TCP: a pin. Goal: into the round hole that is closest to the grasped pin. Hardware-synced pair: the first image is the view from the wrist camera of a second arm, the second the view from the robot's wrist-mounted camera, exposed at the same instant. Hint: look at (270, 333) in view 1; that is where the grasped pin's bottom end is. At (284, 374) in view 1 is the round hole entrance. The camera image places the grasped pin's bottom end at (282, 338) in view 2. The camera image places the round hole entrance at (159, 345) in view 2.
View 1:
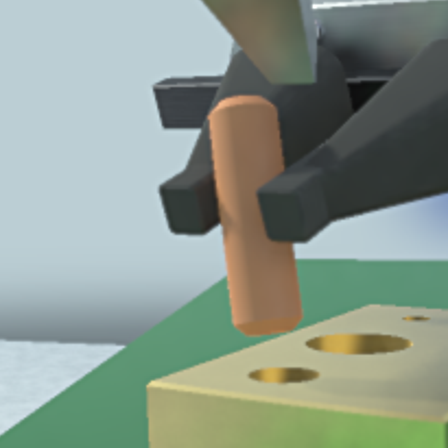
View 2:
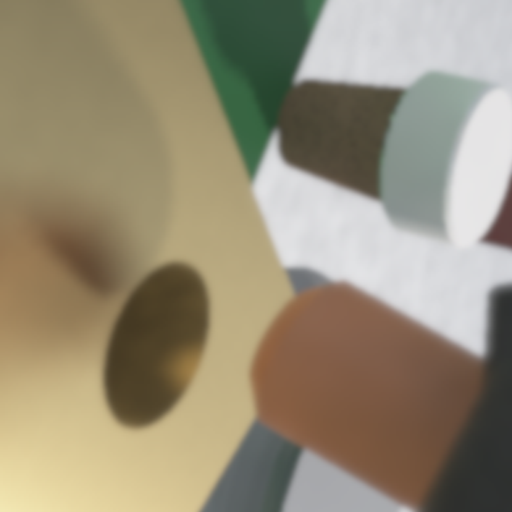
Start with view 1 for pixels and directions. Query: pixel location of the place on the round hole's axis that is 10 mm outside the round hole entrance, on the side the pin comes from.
(283, 311)
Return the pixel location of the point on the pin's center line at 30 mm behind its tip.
(246, 141)
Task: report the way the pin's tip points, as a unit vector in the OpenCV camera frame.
[0.14, 0.98, -0.14]
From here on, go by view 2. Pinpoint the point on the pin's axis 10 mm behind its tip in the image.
(413, 413)
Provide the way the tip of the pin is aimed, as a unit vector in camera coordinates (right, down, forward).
[-0.87, -0.48, 0.15]
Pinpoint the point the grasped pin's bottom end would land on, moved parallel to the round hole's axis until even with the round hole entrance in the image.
(188, 310)
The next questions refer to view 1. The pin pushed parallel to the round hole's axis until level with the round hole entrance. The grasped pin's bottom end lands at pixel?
(270, 378)
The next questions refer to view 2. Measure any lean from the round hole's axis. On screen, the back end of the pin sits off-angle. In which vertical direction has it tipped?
Down
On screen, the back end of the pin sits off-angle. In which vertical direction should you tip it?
Up
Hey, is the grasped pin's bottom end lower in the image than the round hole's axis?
No
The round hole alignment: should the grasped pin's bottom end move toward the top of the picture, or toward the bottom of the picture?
Down
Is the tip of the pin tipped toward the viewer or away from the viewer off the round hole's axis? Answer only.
Toward
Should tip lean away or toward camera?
away
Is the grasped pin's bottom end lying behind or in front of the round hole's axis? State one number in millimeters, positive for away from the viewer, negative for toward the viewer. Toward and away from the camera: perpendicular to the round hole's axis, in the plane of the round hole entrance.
2.0
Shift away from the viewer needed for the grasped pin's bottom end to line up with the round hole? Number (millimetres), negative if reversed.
-2.0
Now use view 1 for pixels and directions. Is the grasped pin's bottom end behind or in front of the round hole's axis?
In front
